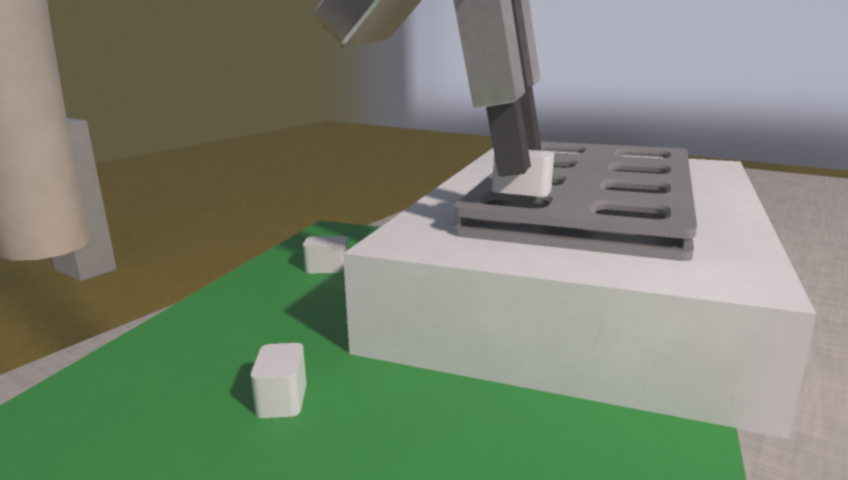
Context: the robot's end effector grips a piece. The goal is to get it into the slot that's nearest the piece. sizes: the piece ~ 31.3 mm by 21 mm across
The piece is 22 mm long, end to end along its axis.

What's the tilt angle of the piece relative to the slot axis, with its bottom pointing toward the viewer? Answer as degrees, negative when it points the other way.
2

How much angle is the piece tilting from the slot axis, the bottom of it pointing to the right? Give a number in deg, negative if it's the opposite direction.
-2

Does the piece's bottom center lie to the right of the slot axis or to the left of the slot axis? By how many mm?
Right, 3 mm

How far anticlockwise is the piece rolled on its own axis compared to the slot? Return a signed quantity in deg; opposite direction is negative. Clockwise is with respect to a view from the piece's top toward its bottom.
2

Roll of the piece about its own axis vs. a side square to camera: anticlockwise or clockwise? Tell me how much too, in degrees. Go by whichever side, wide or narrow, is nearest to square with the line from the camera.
Clockwise, 10°
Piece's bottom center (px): [521, 190]
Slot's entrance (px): [515, 199]
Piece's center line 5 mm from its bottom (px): [522, 182]
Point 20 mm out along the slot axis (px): [516, 165]
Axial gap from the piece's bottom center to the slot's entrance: 6 mm
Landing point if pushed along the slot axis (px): [521, 200]
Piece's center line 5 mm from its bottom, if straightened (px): [521, 182]
